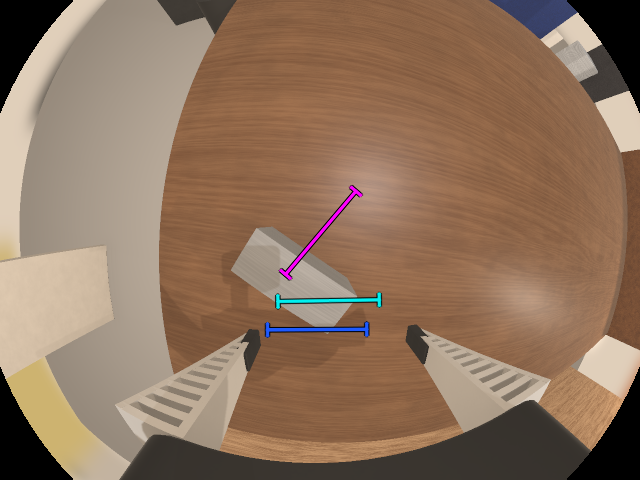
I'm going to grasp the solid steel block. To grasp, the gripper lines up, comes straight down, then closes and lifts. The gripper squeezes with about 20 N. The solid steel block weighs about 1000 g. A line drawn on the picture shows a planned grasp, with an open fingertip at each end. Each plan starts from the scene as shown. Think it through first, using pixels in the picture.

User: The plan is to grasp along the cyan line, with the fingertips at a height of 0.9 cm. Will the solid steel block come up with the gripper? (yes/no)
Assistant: Open fingertips: (277, 301) and (379, 299)
Way in: clear.
The fingers overlap it by 3.9 cm from their tips.
They meet a corner or a slope.
That's too steep for friction to hold.
Answer: no

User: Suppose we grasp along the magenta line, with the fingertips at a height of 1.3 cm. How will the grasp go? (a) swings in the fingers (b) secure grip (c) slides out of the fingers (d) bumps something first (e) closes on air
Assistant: Open fingertips: (285, 274) and (355, 191)
Way in: a finger hits the solid steel block at (270, 283).
Answer: d
